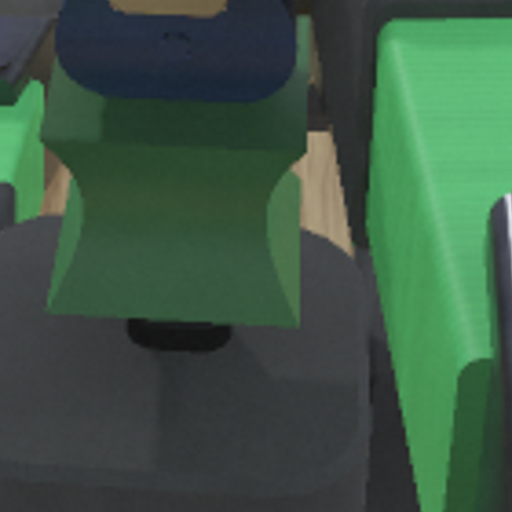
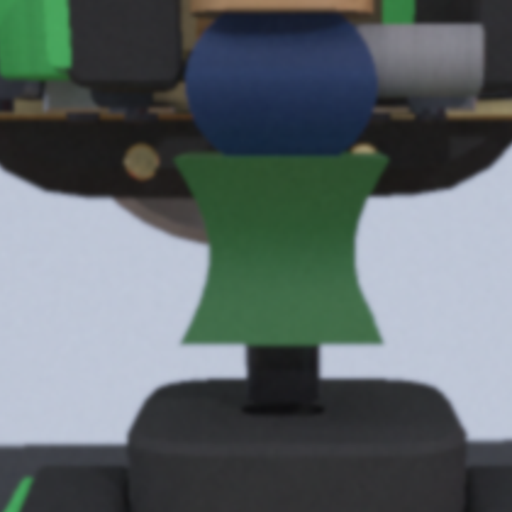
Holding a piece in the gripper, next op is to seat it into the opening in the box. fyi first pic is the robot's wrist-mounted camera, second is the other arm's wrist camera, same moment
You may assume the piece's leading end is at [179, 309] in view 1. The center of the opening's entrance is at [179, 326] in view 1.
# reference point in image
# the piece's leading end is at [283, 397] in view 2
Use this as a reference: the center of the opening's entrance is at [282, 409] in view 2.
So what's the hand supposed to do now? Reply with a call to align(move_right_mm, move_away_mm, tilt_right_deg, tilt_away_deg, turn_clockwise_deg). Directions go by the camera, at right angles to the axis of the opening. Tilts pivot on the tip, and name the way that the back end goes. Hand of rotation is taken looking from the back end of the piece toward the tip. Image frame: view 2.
align(0.0, 0.4, 0, 0, 0)

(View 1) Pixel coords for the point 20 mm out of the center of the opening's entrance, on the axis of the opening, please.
[179, 98]

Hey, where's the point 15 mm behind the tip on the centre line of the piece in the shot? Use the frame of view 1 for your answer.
[179, 140]

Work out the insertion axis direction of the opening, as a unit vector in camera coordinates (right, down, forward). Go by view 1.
[0.02, 0.87, 0.49]

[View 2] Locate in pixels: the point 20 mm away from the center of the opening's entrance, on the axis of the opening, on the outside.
[281, 175]

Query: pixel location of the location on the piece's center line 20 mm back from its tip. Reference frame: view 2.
[282, 160]

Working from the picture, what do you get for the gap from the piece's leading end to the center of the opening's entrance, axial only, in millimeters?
1.2 mm

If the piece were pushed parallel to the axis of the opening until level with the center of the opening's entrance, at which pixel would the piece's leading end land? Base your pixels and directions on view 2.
[283, 410]

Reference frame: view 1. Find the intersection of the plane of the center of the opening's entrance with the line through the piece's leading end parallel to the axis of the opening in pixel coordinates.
[179, 322]

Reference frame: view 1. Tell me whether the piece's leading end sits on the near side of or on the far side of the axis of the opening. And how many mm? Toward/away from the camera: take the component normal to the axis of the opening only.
far side, 0.4 mm

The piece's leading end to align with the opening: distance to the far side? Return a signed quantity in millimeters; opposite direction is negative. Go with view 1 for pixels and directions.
-0.4
